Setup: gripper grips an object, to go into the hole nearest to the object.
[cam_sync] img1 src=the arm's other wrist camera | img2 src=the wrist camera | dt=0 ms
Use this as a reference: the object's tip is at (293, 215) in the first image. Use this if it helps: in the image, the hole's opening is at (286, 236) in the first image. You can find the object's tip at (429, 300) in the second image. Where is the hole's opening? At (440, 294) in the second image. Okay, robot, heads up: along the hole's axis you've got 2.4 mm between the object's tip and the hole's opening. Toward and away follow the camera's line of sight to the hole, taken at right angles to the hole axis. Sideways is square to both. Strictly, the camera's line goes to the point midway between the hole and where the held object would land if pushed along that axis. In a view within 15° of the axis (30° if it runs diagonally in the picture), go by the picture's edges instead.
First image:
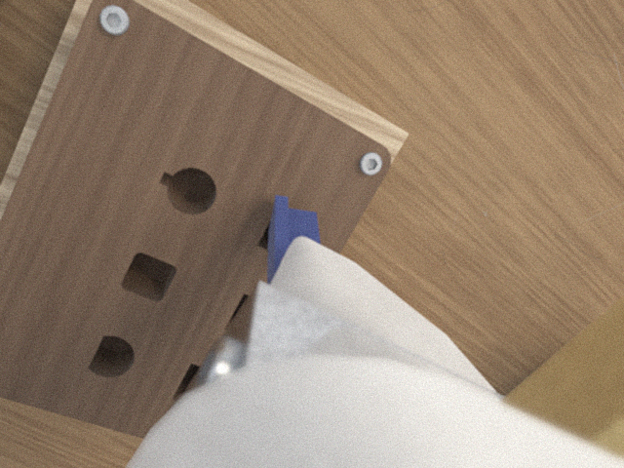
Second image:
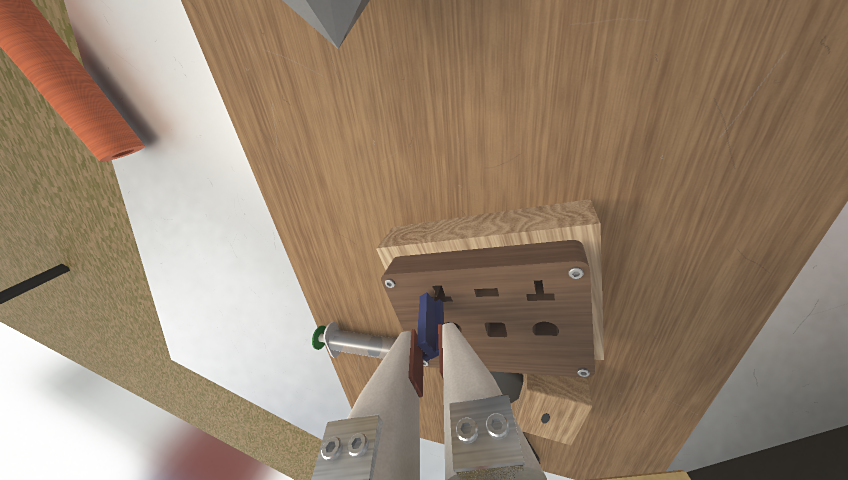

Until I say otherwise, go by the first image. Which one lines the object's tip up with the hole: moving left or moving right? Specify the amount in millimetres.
left, 3.7 mm

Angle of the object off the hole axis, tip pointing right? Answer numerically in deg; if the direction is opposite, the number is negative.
12

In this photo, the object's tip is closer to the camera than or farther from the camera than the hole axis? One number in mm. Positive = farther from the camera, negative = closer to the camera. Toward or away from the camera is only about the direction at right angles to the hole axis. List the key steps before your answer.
The first image: tip at (293, 215), hole at (286, 236)
The second image: tip at (429, 300), hole at (440, 294)
Let g be the gap along the axis, d the offset away from the first image's camera, and s the offset to the right in the first image
s ≈ 3.7 mm
In the first image it looks -4.0 mm out along the axis: 0.35 g + 0.93 d - 0.04 s = -4.0
In the second image it looks 4.9 mm out along the axis: 0.7 g - 0.71 d - 0.09 s = 4.9
Solving: g = 2.4 mm, d = -5.0 mm
=> -5.0

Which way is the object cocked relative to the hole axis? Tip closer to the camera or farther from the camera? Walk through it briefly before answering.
Tip at (293, 215)
10 mm back along its center line: (294, 238)
If it were straight, that would be at (300, 228)
The difference has a component of 7.0 px farther from the camera
At about 4.05 px/mm, that's 7.0 / 4.05 = 1.7 mm
Its back end leans asin(1.7 / 10) = 10° that way, so its tip points closer to the camera
=> closer

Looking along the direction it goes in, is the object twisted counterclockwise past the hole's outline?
Yes.

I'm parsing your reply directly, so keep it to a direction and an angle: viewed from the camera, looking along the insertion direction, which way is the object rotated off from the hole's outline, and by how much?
counterclockwise 20°
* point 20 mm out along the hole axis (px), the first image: (299, 266)
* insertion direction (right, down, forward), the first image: [-0.19, -0.32, 0.93]
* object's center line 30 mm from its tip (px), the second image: (428, 343)
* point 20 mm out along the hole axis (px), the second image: (429, 322)
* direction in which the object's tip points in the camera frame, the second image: [0.03, -0.46, 0.89]
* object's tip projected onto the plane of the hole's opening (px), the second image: (430, 297)
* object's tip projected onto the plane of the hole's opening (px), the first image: (292, 213)

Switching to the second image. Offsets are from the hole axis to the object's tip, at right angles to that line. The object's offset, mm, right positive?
-4.2 mm
